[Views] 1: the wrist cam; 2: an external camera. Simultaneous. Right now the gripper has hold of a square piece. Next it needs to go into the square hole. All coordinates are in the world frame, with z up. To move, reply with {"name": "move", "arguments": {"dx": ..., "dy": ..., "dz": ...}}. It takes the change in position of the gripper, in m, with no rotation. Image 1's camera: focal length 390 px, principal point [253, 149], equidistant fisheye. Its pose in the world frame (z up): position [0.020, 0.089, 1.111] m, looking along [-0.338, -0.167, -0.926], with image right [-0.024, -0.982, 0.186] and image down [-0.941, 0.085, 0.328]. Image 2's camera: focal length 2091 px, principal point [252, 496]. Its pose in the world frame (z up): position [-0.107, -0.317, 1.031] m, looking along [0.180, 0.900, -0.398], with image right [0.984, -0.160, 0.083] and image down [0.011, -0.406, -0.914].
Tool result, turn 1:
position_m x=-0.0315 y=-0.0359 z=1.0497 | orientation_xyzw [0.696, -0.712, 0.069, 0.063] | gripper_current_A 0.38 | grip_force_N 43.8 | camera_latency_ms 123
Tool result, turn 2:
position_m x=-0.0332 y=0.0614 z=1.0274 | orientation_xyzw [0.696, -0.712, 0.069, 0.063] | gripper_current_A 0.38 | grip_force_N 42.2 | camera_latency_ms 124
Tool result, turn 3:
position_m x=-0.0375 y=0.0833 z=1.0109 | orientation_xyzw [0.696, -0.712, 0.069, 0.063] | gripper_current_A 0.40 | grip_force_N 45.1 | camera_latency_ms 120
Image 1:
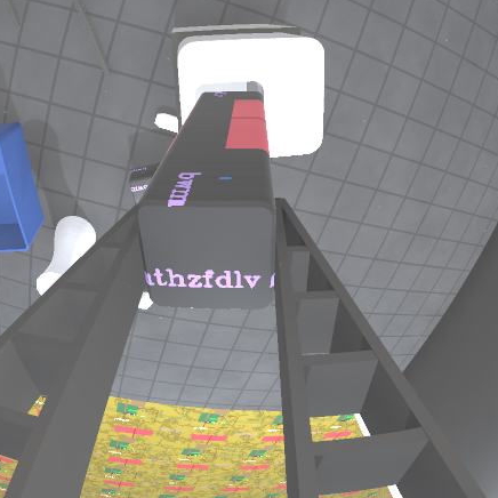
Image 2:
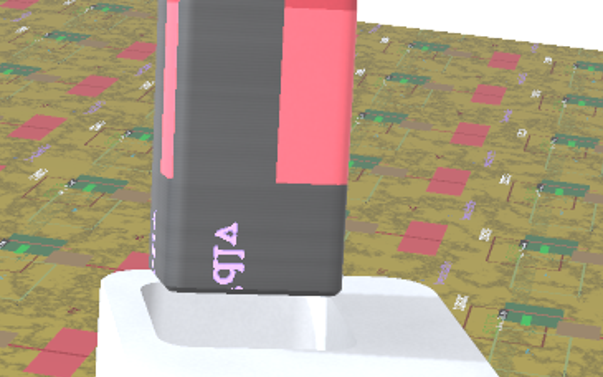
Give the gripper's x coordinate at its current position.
-0.0375

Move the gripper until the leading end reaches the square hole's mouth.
{"name": "move", "arguments": {"dx": 0.0013, "dy": 0.0000, "dz": -0.0064}}
